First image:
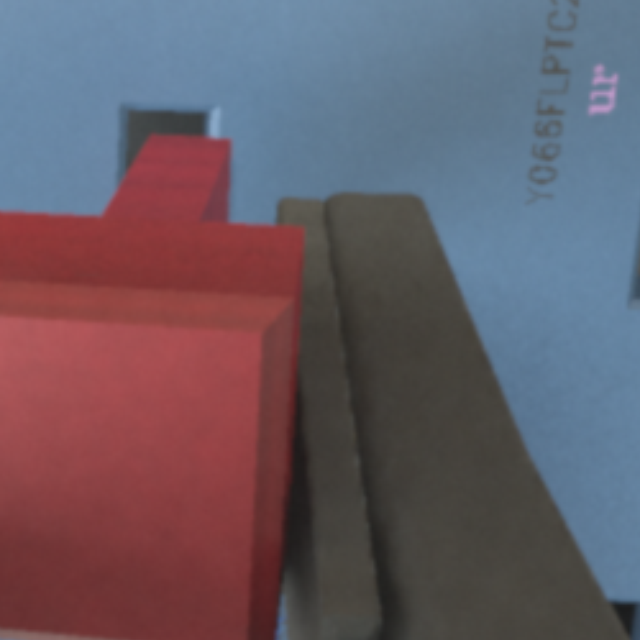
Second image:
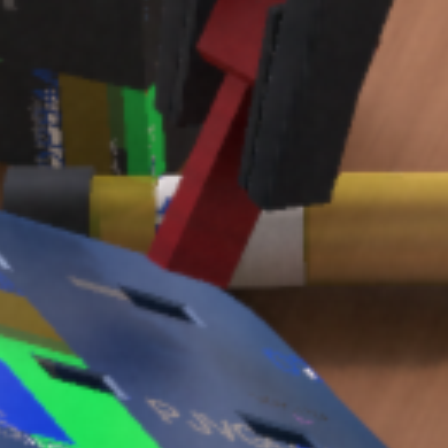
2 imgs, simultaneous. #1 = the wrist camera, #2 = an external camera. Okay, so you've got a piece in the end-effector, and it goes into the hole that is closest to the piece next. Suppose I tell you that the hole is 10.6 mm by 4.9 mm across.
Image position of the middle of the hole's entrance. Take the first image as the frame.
(165, 199)
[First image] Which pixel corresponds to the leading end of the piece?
(188, 225)
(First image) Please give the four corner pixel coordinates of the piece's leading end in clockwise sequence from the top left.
(150, 134), (231, 138), (224, 313), (146, 308)
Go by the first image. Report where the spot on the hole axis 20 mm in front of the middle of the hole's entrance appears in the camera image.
(176, 304)
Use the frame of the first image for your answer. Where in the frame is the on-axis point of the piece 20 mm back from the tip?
(142, 337)
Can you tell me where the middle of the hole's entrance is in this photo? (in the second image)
(161, 305)
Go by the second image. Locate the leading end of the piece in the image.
(186, 273)
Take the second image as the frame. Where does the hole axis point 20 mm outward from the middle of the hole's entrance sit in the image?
(238, 167)
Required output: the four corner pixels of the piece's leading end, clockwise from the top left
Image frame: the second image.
(145, 257), (206, 276), (227, 289), (165, 270)
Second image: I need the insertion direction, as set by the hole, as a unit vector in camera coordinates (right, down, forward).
[-0.43, 0.84, 0.32]
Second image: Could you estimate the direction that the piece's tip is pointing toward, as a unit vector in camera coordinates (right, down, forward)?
[-0.38, 0.90, 0.20]
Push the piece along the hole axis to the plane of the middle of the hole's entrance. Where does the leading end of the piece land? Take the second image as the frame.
(165, 310)
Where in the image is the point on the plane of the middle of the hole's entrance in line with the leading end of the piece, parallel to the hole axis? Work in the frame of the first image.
(184, 200)
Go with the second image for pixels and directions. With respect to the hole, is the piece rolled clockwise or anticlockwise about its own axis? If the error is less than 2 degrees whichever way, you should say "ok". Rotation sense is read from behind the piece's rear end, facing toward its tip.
ok
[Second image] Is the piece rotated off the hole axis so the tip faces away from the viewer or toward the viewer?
Toward
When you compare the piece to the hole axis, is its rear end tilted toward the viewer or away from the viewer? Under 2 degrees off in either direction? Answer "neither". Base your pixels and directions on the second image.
Away
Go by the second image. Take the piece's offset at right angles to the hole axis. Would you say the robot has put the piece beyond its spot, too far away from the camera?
No
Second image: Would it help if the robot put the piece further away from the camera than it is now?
Yes
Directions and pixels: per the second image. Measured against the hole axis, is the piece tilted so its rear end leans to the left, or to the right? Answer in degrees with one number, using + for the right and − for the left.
-4.9
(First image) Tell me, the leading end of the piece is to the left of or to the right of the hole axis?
Right
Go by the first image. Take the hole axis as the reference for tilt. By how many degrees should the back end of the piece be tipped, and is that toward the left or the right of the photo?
8.3°, toward the right.
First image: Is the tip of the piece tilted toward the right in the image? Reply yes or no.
yes
